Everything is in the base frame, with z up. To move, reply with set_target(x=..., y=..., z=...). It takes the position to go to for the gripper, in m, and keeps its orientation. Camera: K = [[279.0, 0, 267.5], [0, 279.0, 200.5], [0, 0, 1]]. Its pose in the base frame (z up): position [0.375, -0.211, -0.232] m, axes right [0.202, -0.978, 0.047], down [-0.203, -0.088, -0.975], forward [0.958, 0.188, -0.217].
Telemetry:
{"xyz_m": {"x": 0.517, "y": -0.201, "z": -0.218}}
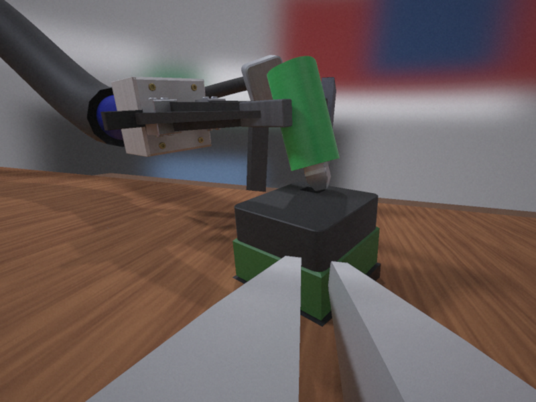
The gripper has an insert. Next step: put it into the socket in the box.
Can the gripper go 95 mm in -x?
set_target(x=0.422, y=-0.201, z=-0.218)
